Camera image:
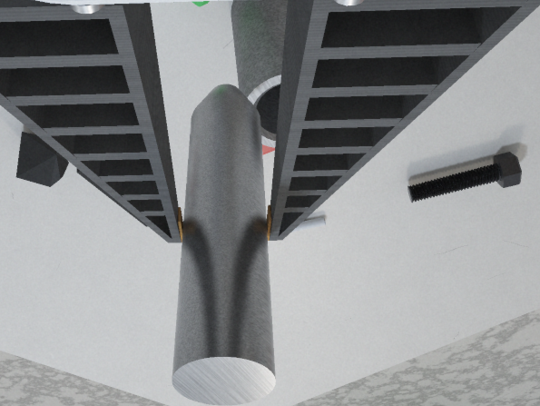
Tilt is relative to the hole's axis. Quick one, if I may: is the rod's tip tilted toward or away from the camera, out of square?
Away
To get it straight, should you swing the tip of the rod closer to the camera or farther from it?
closer
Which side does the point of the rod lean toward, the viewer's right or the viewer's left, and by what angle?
The viewer's right, 3°
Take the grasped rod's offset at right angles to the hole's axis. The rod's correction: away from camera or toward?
Away from the camera.
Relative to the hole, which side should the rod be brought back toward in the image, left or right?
Right
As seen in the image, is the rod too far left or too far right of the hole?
Too far left
